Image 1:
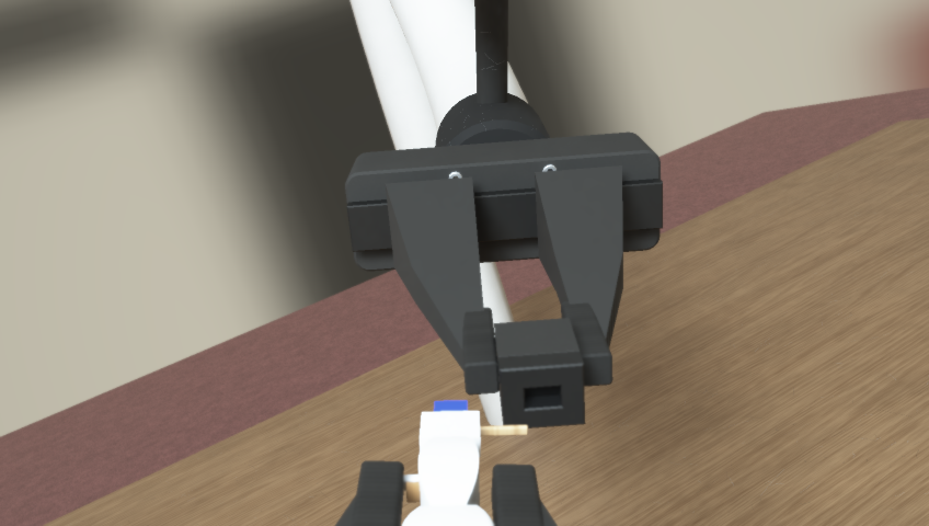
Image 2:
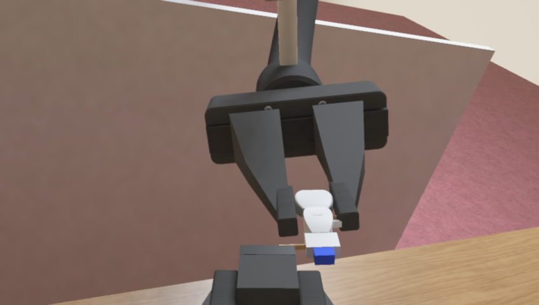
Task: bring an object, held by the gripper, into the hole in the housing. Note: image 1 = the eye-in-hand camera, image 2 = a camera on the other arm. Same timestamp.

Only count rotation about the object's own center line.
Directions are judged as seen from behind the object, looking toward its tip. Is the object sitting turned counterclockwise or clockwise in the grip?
Counterclockwise
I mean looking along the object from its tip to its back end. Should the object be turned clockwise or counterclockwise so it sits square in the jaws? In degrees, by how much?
4° counterclockwise
